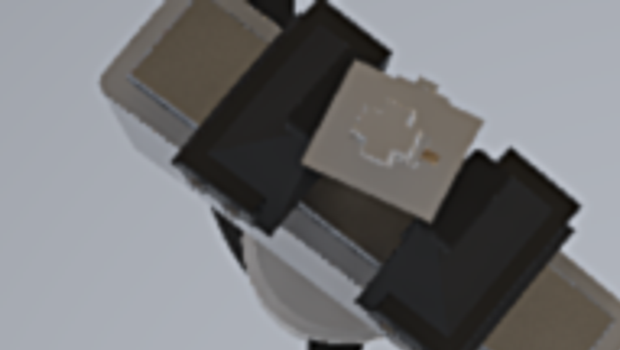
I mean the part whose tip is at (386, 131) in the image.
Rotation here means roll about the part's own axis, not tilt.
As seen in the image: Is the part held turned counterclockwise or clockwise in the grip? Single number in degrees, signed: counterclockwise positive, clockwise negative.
13
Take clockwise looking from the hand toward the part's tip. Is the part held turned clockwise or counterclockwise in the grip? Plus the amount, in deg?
clockwise, 13°
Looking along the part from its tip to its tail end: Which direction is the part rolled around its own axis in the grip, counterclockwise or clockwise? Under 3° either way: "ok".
counterclockwise
